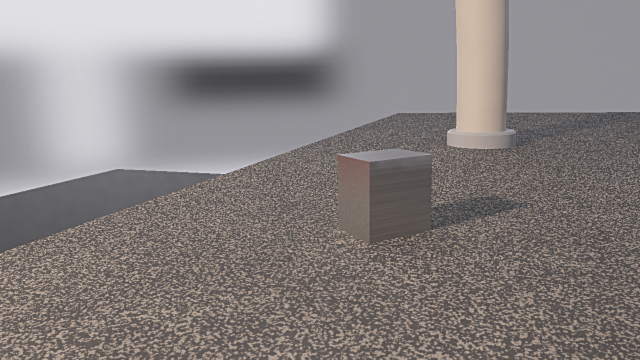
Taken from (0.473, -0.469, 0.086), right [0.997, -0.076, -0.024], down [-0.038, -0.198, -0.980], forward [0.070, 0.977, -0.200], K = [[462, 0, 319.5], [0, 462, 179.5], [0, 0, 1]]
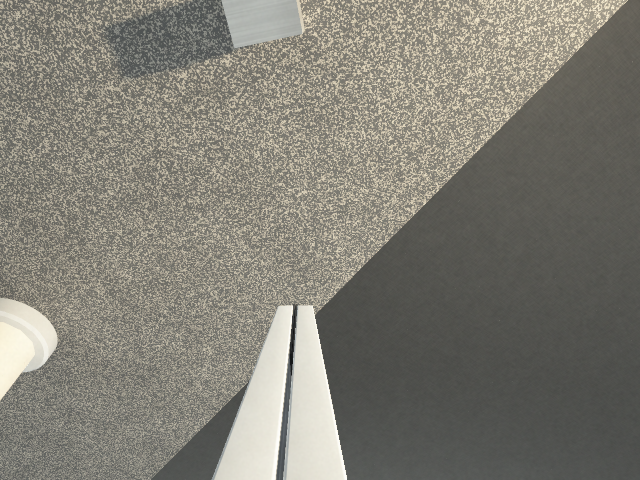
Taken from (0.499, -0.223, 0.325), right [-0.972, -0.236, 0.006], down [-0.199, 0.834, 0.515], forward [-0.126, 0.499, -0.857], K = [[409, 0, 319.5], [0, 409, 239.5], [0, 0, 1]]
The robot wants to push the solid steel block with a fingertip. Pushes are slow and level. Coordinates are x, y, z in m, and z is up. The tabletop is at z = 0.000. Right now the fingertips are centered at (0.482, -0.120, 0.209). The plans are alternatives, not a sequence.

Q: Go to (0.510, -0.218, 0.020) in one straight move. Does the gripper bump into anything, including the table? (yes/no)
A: yes

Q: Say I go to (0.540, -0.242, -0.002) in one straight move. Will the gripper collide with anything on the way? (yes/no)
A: yes

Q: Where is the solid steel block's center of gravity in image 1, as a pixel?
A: (383, 192)

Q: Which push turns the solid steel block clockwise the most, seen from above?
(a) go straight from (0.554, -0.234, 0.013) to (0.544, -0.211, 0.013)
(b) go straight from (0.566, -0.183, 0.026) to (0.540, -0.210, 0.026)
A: (b)

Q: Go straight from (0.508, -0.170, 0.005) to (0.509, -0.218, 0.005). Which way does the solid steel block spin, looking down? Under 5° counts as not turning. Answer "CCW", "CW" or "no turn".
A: CCW
